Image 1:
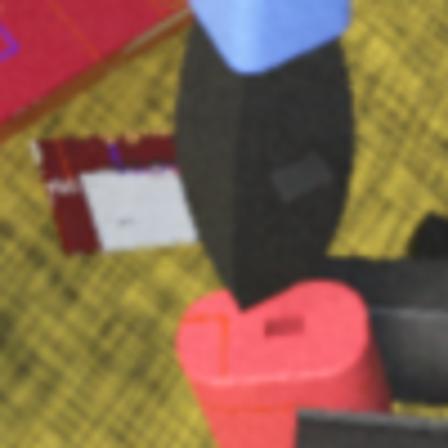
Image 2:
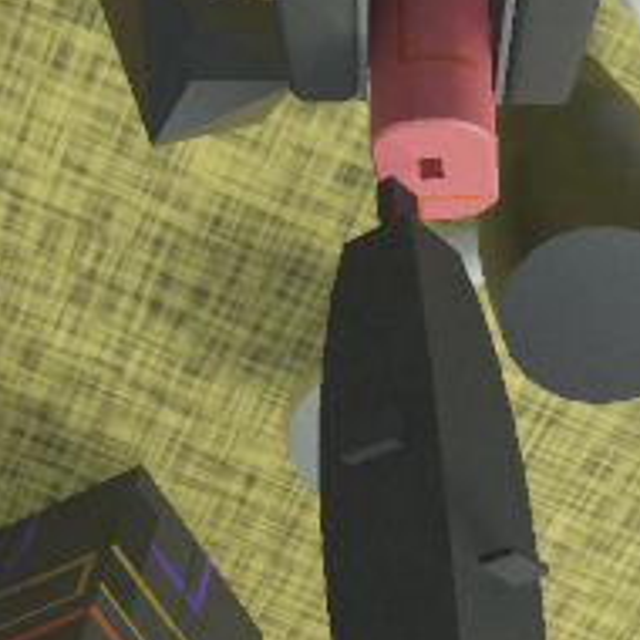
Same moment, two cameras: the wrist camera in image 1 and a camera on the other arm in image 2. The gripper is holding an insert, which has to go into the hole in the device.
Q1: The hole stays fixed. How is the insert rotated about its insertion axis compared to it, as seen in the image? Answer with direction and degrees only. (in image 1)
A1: counterclockwise 28 degrees
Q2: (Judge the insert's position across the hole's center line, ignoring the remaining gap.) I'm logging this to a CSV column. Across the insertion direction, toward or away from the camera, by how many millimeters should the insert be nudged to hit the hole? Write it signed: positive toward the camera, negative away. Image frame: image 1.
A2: 4
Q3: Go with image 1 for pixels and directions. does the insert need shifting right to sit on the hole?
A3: yes
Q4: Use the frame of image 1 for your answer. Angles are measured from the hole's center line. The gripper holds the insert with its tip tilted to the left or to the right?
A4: The tip is tilted to the left.
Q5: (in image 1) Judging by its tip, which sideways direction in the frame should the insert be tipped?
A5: Right
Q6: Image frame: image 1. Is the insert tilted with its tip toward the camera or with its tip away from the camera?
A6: It's tilted 9° with its tip away from the camera.
